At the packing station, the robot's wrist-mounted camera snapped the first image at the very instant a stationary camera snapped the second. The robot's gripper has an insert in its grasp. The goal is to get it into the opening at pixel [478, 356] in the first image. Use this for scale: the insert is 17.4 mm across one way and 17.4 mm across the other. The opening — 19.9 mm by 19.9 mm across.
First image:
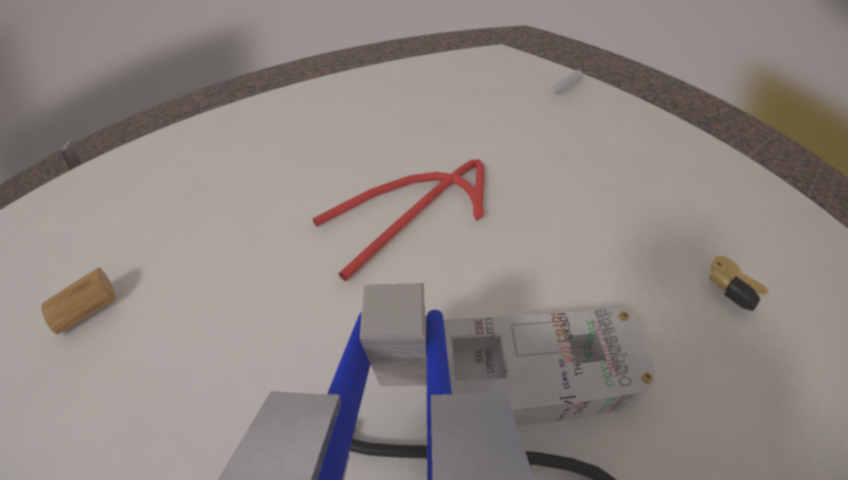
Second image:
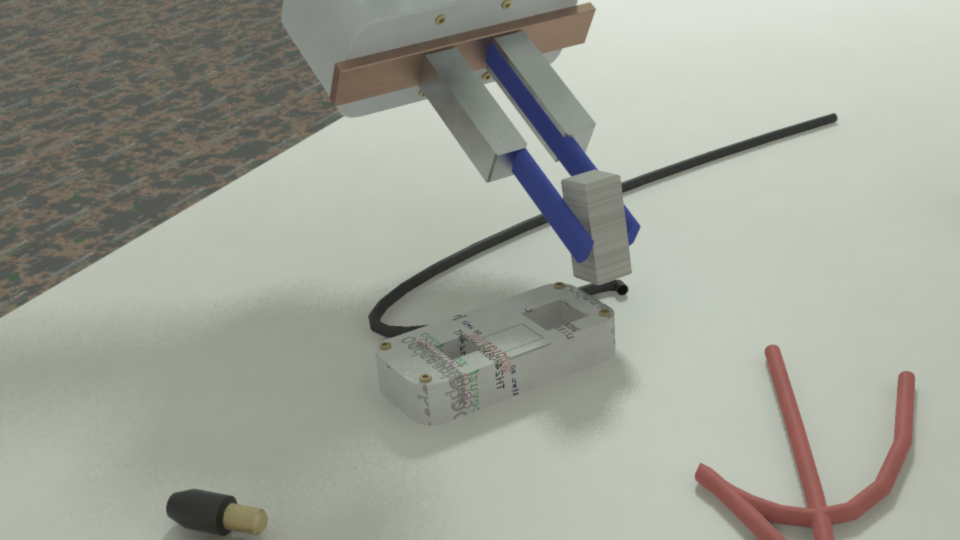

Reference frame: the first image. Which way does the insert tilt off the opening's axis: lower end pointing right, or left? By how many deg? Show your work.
Lower end at (404, 364)
30 mm back along its center line: (396, 329)
If it were straight, that would be at (397, 316)
The difference has a component of 0.4 px right
At about 3.23 px/mm, that's 0.4 / 3.23 = 0.1 mm
Its rear end leans asin(0.1 / 30) = 0° that way
So: 0 deg
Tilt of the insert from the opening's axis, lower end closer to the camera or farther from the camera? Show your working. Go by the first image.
Lower end at (404, 364)
30 mm back along its center line: (396, 329)
If it were straight, that would be at (397, 316)
The difference has a component of 12.6 px closer to the camera
At about 2.63 px/mm, that's 12.6 / 2.63 = 4.8 mm
Its rear end leans asin(4.8 / 30) = 9° that way, so its lower end points farther from the camera
So: farther
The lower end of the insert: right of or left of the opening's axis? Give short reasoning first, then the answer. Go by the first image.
Lower end at (404, 364), opening at (478, 356)
Gap along the axis ≈ 5.6 mm
Pushed straight in, it lands at (405, 371)
Its miss has a component of 73.4 px left
Scale that way ≈ 2.59 px/mm
Offset = 73.4 / 2.59 = 28.3 mm
So: left
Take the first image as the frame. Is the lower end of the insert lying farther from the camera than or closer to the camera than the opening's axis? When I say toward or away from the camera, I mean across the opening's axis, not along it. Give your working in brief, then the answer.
The first image: lower end at (404, 364), opening at (478, 356)
The second image: lower end at (602, 276), opening at (554, 313)
Let g be the gap along the axis, d the offset away from the first image's camera, and s the offset to the right in the first image
s ≈ -28.3 mm
In the first image it looks -7.3 mm out along the axis: 0.52 g + 0.84 d + 0.15 s = -7.3
In the second image it looks 14.3 mm out along the axis: 0.89 g - 0.4 d - 0.23 s = 14.3
Solving: g = 5.6 mm, d = -7.1 mm
So: closer
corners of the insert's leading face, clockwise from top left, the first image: (383, 345), (425, 344), (426, 384), (382, 384)
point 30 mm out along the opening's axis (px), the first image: (486, 310)
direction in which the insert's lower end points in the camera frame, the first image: [0.03, 0.63, 0.78]
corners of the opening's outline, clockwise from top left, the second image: (520, 311), (560, 297), (588, 314), (547, 329)
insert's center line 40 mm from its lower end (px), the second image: (590, 183)
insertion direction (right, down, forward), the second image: [0.07, 0.90, 0.43]
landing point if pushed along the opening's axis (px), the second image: (603, 288)
